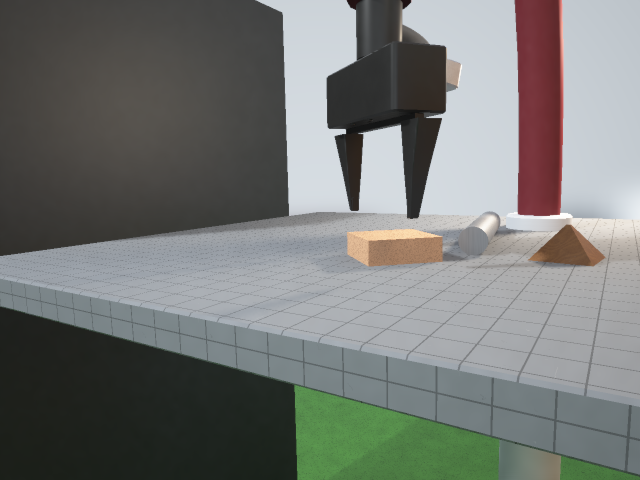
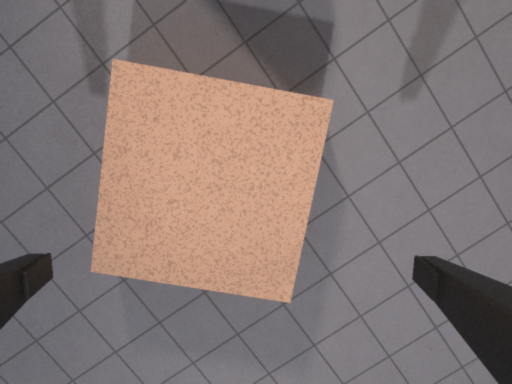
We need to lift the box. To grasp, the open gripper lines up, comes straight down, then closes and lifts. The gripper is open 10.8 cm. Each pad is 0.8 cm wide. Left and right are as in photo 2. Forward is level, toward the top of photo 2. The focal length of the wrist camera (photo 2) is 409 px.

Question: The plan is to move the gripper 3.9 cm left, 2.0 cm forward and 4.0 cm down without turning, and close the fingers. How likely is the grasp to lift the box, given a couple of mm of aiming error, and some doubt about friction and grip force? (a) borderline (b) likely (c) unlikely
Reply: c
